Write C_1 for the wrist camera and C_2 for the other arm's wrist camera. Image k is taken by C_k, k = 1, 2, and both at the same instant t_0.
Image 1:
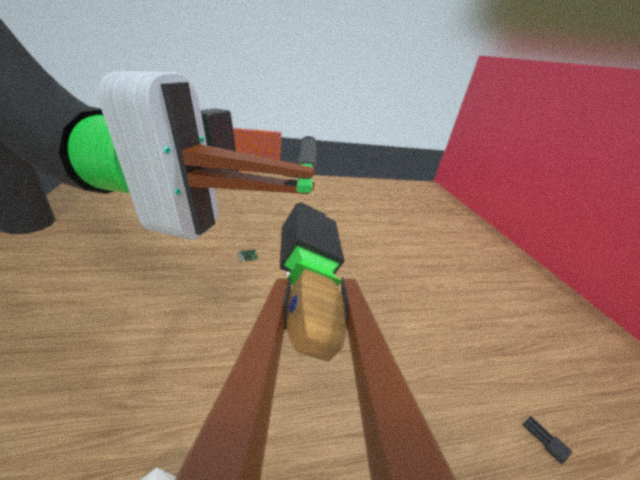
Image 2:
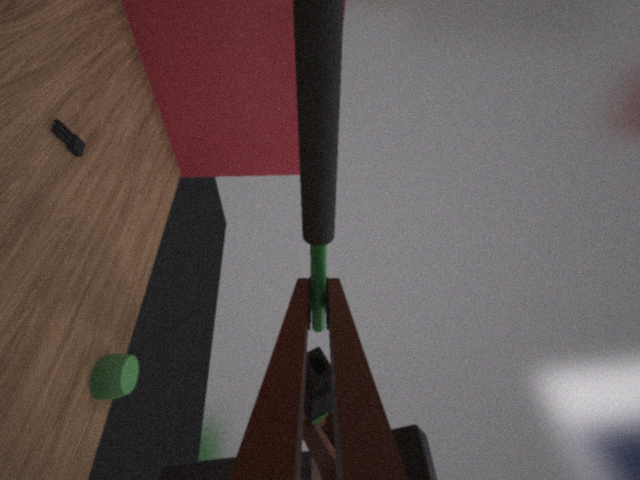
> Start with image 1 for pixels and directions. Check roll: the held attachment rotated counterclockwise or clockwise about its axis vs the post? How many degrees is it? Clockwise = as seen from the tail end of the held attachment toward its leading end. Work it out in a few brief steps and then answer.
Across its leading end, its midline runs from (294, 209) to (321, 221)
Matched to the post, that would run from (293, 216) to (323, 215)
So it's rolled about 30° clockwise
=> clockwise, 30°
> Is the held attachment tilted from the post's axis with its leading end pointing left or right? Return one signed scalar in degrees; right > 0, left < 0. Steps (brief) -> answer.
Leading end at (308, 215)
50 mm back along its center line: (312, 273)
If it were straight, that would be at (305, 267)
The difference has a component of 8.1 px right
At about 2.29 px/mm, that's 8.1 / 2.29 = 3.5 mm
Its tail end leans asin(3.5 / 50) = 4° that way, so its leading end points left
=> -4
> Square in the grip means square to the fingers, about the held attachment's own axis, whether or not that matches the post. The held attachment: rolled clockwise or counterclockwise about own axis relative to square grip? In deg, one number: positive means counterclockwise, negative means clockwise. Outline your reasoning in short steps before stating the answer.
Across its leading end, its midline runs from (294, 209) to (321, 221)
Square in the fingers, that would run from (293, 216) to (323, 215)
So it's rolled about 30° clockwise
=> -30
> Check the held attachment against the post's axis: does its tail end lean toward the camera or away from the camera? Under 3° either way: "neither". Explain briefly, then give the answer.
Leading end at (308, 215)
50 mm back along its center line: (312, 273)
If it were straight, that would be at (305, 267)
The difference has a component of 6.1 px away from the camera
At about 1.84 px/mm, that's 6.1 / 1.84 = 3.3 mm
Its tail end leans asin(3.3 / 50) = 4° that way, so its leading end points toward the camera
=> away
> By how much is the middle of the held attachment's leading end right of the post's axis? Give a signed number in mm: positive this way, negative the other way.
3.6
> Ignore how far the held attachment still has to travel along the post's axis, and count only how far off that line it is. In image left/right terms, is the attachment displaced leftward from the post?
No
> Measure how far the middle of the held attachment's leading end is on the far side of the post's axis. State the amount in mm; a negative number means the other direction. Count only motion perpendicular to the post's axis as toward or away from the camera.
0.1
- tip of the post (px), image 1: (304, 188)
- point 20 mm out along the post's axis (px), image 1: (303, 200)
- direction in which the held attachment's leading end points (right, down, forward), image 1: [-0.07, -0.57, 0.82]
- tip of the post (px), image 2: (318, 321)
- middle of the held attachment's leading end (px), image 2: (317, 364)
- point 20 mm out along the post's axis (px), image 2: (318, 347)
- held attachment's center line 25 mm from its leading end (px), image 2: (314, 383)
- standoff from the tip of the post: 41.5 mm
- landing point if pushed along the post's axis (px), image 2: (317, 315)
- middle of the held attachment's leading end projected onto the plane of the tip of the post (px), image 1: (309, 189)
